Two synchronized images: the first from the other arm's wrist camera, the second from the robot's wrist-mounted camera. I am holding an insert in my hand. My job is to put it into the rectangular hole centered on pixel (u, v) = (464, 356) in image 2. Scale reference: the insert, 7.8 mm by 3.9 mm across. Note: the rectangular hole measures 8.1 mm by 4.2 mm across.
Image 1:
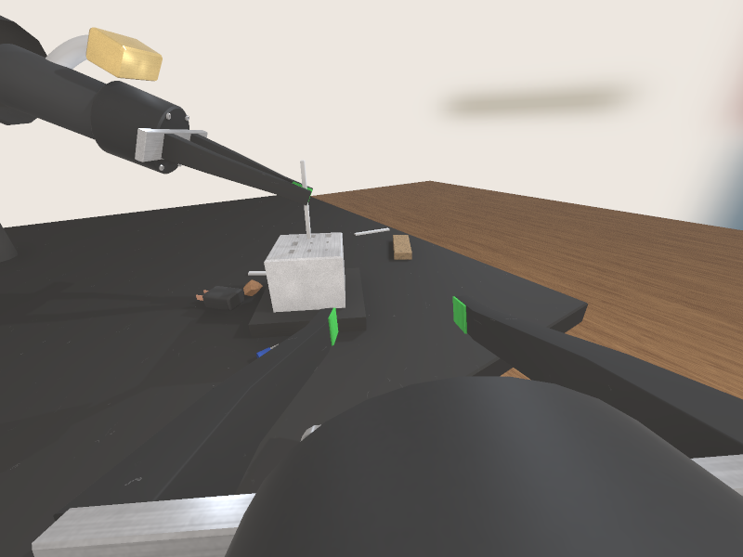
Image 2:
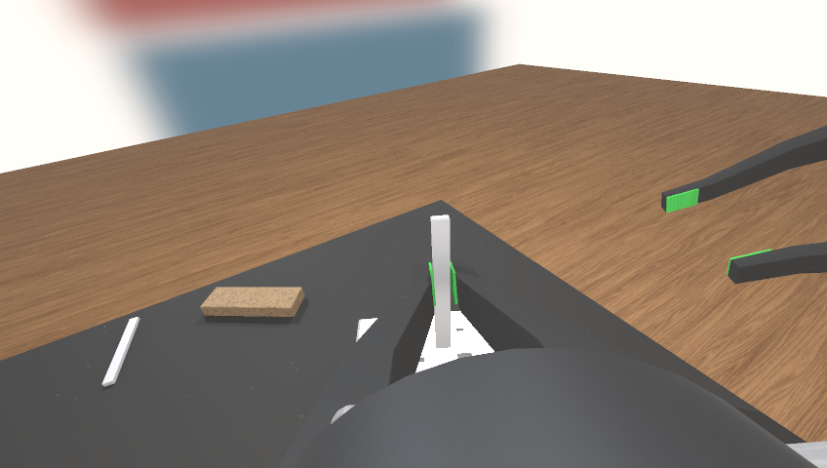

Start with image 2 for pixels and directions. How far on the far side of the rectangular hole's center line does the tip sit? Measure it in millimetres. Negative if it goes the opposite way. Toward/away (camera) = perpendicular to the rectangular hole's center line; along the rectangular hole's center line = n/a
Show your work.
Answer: Image 2: tip at (443, 345), rectangular hole at (464, 356)
Image 1: tip at (309, 238), rectangular hole at (309, 250)
Let g be the gap along the axis, d the offset away from image 2's camera, and s the offset to the right in image 2
s ≈ -11.7 mm
In image 2 it looks 4.7 mm out along the axis: 0.6 g + 0.8 d + 0.04 s = 4.7
In image 1 it looks 13.7 mm out along the axis: 0.94 g - 0.08 d - 0.34 s = 13.7
Solving: g = 10.2 mm, d = -1.2 mm
Final answer: -1.2

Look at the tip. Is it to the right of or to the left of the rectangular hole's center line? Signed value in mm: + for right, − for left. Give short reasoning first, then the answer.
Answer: Tip at (443, 345), rectangular hole at (464, 356)
Gap along the axis ≈ 10.3 mm
Pushed straight in, it lands at (443, 357)
Its miss has a component of 21.0 px left
Scale that way ≈ 1.8 px/mm
Offset = 21.0 / 1.8 = 11.7 mm
Final answer: -11.7

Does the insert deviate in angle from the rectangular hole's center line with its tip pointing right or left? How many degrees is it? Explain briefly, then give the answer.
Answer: Tip at (443, 345)
50 mm back along its center line: (441, 273)
If it were straight, that would be at (438, 275)
The difference has a component of 2.7 px right
At about 2.16 px/mm, that's 2.7 / 2.16 = 1.2 mm
Its tail end leans asin(1.2 / 50) = 1° that way, so its tip points left
Final answer: 1° left

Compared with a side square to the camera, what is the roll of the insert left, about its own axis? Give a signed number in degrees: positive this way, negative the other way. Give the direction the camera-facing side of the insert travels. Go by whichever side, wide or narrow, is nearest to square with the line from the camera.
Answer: -5

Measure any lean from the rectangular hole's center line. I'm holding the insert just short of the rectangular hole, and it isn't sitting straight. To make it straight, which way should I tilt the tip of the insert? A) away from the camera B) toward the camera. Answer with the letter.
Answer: A

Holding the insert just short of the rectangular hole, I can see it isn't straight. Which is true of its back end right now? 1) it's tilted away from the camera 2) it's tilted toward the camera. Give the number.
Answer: 1
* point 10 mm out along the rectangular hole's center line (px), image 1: (308, 241)
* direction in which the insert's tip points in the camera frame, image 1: [-0.02, 0.89, 0.46]
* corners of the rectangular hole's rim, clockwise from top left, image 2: (457, 353), (471, 352), (472, 358), (458, 359)
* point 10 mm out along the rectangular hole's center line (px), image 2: (464, 344)
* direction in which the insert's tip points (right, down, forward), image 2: [0.06, 0.85, 0.53]
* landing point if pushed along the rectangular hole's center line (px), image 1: (310, 247)

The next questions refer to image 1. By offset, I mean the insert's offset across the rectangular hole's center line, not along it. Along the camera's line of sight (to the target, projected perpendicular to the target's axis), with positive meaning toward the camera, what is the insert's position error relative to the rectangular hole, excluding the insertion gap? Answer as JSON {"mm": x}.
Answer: {"mm": -11.6}
